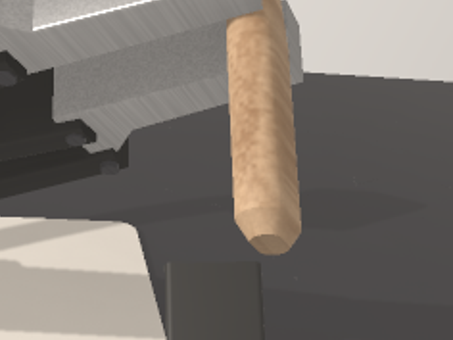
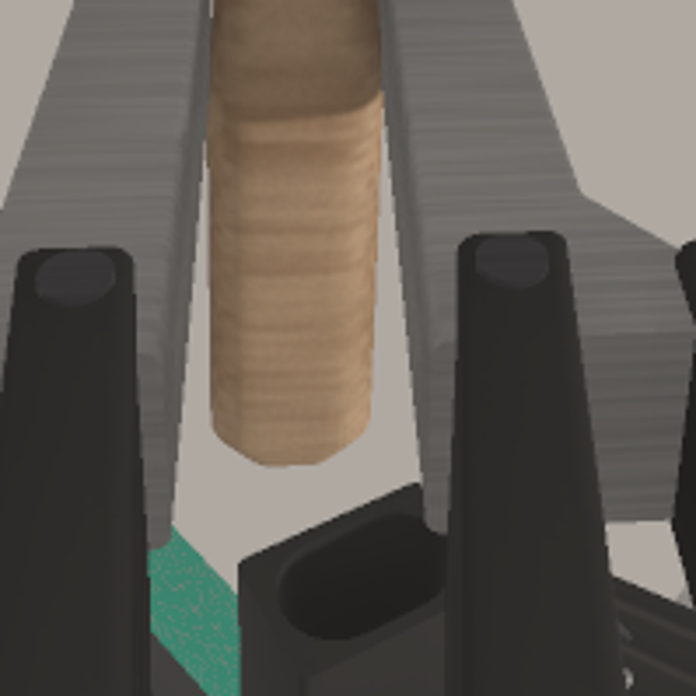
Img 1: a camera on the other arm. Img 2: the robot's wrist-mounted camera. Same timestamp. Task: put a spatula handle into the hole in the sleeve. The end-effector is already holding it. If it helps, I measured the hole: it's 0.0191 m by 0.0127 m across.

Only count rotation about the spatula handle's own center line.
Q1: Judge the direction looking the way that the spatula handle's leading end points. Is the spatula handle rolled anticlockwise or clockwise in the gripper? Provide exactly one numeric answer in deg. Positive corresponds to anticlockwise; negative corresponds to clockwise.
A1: 0
